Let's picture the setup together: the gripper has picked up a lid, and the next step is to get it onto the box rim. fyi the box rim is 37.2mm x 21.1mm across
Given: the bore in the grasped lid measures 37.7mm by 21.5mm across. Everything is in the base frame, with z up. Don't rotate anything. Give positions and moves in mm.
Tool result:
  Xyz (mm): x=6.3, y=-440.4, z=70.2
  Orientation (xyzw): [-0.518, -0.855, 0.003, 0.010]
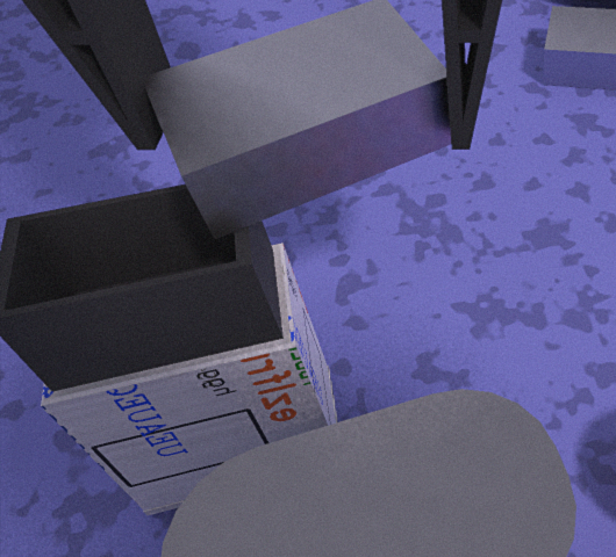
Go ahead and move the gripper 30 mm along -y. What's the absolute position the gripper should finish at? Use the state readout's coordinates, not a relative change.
x=6.3, y=-470.4, z=70.2
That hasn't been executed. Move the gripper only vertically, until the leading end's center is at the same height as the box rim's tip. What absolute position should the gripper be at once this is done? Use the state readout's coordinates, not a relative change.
x=6.3, y=-440.4, z=69.1
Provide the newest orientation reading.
[-0.518, -0.855, 0.003, 0.010]
